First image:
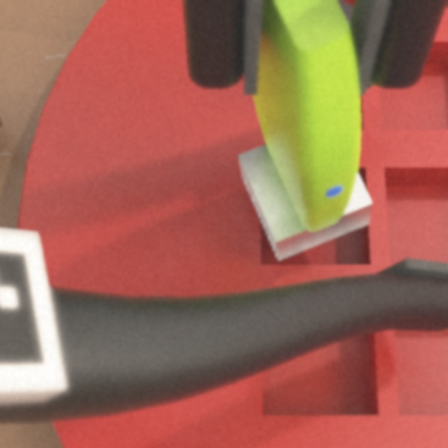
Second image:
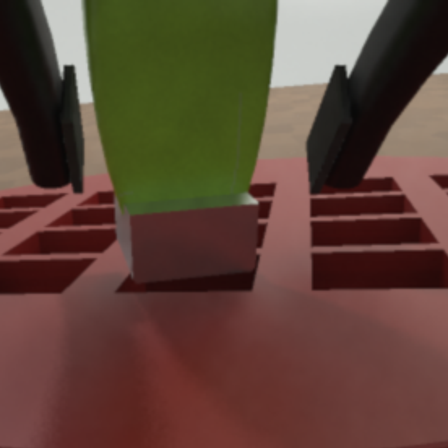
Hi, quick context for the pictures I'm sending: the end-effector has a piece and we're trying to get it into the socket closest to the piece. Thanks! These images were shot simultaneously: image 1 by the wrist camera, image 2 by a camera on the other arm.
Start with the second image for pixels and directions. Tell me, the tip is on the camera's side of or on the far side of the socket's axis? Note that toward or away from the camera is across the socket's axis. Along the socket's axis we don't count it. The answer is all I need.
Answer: Camera's side

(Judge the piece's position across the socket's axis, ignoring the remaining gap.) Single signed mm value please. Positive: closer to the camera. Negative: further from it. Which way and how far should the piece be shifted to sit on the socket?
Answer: -1.9

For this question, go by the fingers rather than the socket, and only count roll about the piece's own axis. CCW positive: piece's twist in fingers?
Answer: +21°

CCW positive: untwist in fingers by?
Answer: -21°

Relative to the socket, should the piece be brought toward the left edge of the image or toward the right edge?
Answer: It should be brought toward the right edge.

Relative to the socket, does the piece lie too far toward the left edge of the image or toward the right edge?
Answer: It lies too far toward the left edge.

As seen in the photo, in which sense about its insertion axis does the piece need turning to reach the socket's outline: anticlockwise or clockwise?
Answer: clockwise

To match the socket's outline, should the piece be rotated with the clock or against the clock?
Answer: with

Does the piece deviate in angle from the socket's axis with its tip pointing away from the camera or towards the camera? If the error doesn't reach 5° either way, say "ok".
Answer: Away

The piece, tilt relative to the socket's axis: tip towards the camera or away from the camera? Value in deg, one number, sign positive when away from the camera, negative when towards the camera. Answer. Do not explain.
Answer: 6

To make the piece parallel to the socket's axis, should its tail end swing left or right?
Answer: Left

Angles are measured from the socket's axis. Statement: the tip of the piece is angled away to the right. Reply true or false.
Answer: false
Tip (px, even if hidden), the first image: (305, 202)
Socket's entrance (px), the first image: (314, 215)
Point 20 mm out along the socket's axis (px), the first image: (324, 166)
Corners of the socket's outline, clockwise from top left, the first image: (259, 167), (365, 167), (371, 265), (260, 265)
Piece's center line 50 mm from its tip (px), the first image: (300, 65)
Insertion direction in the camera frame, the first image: [0.00, 0.31, 0.95]
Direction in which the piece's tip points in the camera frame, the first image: [0.10, 0.25, 0.96]
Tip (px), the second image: (181, 256)
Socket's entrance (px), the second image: (191, 272)
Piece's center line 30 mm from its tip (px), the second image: (179, 61)
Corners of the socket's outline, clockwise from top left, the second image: (142, 256), (260, 253), (252, 291), (113, 293)
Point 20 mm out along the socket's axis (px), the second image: (185, 151)
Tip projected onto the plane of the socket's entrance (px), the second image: (182, 275)
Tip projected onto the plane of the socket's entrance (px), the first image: (303, 210)

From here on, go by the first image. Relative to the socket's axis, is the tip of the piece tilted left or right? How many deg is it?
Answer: Right, 5°

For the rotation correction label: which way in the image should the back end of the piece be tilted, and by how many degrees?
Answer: Right, 5°

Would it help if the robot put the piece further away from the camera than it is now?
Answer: No
